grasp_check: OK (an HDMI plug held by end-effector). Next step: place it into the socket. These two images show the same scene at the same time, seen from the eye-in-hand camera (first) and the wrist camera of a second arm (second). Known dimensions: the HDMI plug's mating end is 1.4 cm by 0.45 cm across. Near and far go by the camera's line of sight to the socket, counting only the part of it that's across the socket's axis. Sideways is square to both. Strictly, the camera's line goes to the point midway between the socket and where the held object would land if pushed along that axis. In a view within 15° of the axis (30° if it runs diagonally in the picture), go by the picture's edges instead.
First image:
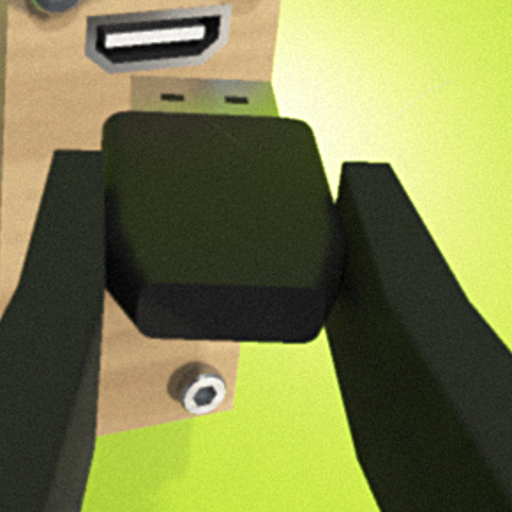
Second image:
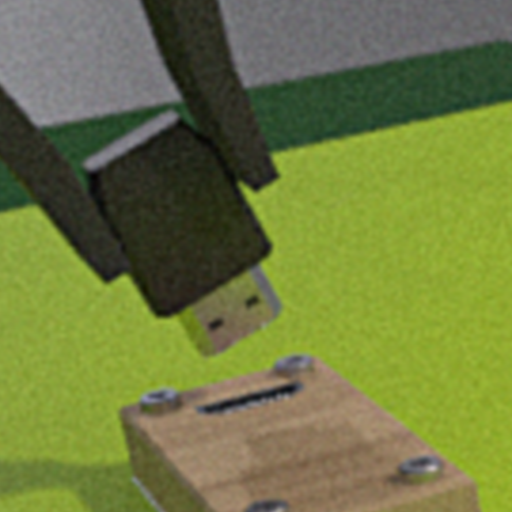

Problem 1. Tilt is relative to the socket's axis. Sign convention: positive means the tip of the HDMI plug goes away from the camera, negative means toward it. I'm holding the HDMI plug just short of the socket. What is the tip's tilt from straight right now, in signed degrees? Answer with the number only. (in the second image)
7

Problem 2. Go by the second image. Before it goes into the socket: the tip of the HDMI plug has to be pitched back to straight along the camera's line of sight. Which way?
Toward the lens

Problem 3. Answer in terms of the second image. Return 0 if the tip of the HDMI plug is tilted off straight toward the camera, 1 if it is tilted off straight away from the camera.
1

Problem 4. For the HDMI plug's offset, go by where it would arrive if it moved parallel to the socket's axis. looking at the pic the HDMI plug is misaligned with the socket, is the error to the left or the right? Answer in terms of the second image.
to the right

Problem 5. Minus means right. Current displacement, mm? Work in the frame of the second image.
-0.7 mm

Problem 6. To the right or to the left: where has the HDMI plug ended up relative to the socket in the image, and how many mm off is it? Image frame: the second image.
To the right, 0.7 mm

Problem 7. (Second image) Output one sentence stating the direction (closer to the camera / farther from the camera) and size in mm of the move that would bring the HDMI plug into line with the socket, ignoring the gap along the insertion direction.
Move it 1.3 mm farther from the camera.

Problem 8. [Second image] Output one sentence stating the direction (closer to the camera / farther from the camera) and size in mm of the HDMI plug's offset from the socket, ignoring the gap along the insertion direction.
The HDMI plug is 1.3 mm closer to the camera.

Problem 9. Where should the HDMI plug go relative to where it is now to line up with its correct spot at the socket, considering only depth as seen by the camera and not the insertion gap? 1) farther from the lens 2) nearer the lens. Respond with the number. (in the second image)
1

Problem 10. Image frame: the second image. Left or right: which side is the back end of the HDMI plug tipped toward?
Left
